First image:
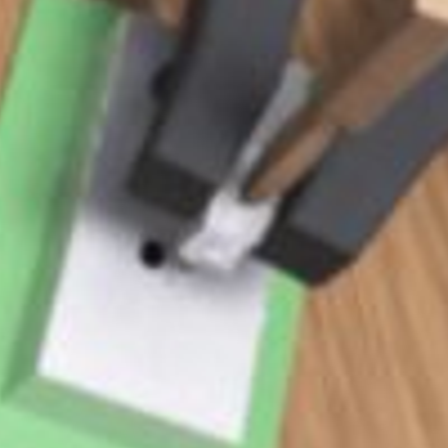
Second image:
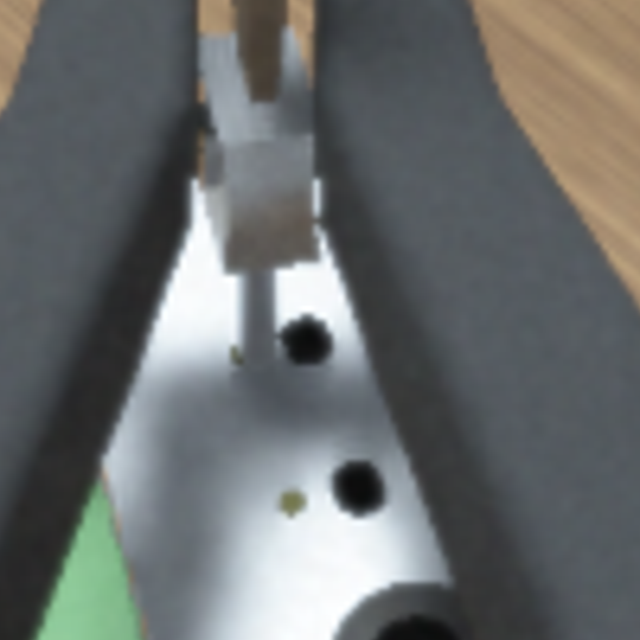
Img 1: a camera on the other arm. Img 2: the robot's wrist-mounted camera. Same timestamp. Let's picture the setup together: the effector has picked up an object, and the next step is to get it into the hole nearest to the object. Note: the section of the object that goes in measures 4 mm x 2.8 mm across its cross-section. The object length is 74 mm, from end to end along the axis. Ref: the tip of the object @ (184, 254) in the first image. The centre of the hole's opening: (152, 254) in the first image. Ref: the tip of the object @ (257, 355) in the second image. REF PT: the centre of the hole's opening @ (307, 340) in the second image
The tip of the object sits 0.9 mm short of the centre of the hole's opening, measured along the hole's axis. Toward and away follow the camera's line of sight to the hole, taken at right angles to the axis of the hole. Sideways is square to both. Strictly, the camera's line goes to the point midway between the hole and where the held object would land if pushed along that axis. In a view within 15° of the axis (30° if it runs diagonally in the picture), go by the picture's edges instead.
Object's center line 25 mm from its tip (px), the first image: (251, 188)
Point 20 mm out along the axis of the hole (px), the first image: (223, 193)
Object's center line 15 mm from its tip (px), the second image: (257, 189)
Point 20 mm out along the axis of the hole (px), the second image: (284, 142)
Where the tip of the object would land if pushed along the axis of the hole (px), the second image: (258, 363)
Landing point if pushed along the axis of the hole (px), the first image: (181, 257)
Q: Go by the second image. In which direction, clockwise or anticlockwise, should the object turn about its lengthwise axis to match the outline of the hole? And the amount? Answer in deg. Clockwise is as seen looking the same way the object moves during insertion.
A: Can't tell exactly from this view: somewhere between 7 degrees clockwise and 29 degrees anticlockwise. I'd look again from closer, or from another side.
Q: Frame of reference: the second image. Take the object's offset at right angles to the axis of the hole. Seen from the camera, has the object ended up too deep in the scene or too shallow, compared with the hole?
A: Too shallow
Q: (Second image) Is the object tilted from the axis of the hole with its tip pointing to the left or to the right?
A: Left
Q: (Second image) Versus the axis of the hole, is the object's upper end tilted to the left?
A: No
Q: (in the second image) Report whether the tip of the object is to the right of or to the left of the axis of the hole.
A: Left
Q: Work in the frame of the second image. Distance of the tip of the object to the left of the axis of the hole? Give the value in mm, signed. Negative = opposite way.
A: 4
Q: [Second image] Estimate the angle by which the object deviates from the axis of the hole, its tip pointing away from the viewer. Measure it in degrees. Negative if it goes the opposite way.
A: -7
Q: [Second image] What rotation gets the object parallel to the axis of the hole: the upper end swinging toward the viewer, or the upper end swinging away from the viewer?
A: Toward
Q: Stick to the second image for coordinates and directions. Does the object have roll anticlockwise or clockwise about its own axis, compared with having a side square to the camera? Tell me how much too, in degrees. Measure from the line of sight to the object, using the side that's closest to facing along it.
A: Unclear from this view: somewhere between 9 degrees clockwise and 26 degrees anticlockwise. I'd look again from closer, or from another side.
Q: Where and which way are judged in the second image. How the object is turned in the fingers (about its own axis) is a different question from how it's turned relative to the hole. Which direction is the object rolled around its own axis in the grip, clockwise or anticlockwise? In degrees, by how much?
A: Can't tell exactly from this view: somewhere between 6 degrees clockwise and 30 degrees anticlockwise. I'd look again from closer, or from another side.
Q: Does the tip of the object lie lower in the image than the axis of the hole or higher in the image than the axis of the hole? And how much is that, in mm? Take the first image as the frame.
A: 3 mm lower
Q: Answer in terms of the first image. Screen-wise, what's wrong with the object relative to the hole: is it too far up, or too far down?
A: It's too far down on the screen.
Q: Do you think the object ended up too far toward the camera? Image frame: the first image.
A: No
